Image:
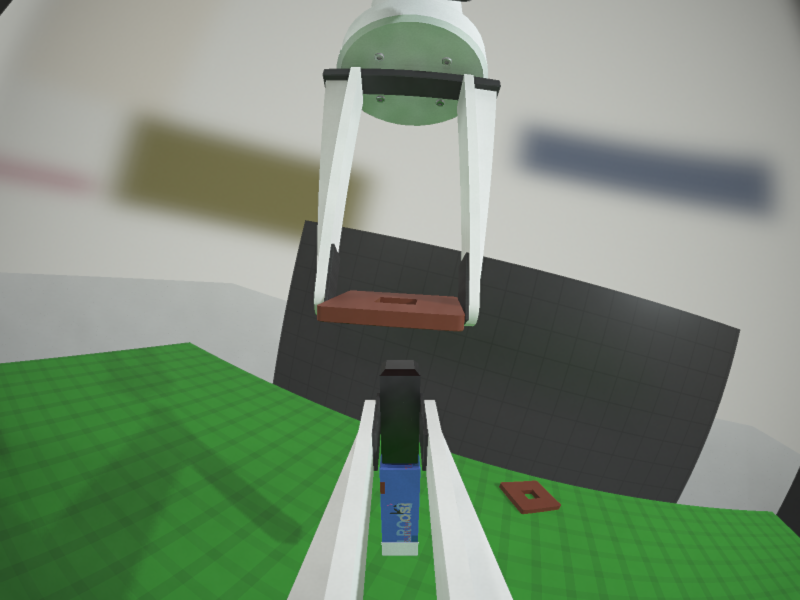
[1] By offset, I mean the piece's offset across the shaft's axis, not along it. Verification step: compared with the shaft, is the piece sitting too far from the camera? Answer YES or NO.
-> YES
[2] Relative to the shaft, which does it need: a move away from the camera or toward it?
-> toward
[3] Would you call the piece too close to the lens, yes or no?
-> No
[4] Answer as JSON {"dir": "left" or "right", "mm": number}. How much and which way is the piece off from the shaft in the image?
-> {"dir": "left", "mm": 1.4}
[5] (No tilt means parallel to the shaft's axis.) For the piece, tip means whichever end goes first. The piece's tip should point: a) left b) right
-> b
